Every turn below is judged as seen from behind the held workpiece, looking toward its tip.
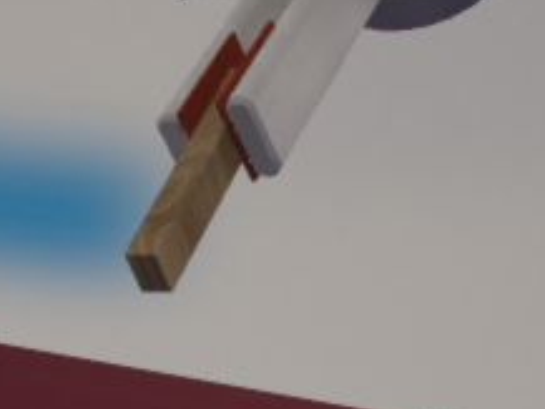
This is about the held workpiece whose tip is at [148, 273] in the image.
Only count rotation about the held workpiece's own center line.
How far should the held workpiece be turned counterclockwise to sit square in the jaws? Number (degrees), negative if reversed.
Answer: -9
